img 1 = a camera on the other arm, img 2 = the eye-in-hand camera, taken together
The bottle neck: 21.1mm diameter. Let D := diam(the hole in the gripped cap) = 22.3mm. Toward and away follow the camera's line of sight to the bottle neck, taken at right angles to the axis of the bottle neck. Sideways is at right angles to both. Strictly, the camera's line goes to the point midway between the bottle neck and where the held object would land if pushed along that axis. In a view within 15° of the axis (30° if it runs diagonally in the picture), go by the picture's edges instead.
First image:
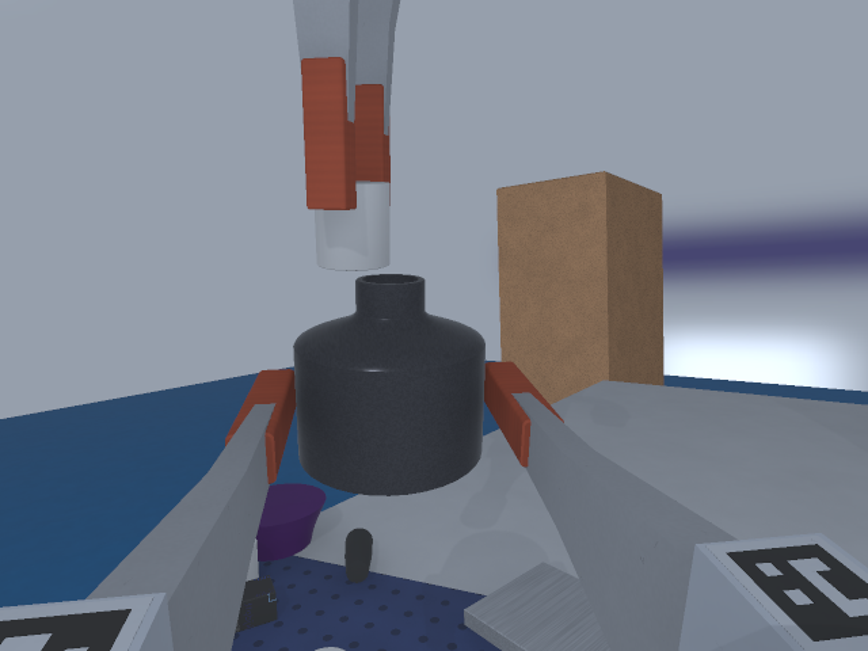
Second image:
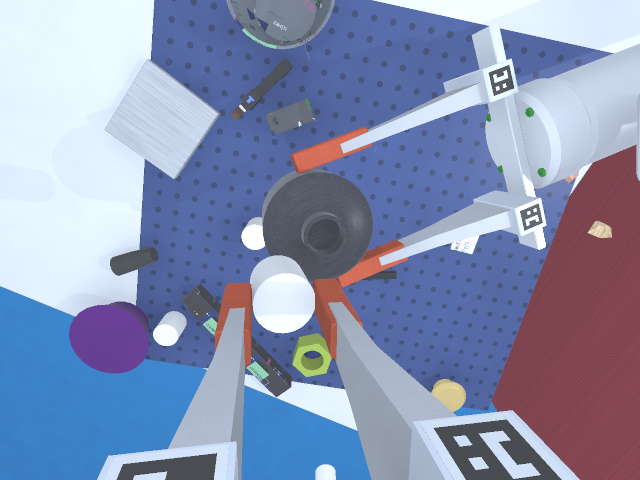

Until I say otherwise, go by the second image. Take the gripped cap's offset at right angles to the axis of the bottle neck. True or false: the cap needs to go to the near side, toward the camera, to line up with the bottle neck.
True

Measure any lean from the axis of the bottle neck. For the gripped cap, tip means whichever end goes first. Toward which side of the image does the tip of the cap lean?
Left

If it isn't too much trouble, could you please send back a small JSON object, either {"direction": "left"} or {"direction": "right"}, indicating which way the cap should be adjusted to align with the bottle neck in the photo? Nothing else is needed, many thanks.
{"direction": "right"}

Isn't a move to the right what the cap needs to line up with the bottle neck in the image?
Yes

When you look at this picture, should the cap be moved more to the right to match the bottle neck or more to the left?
right
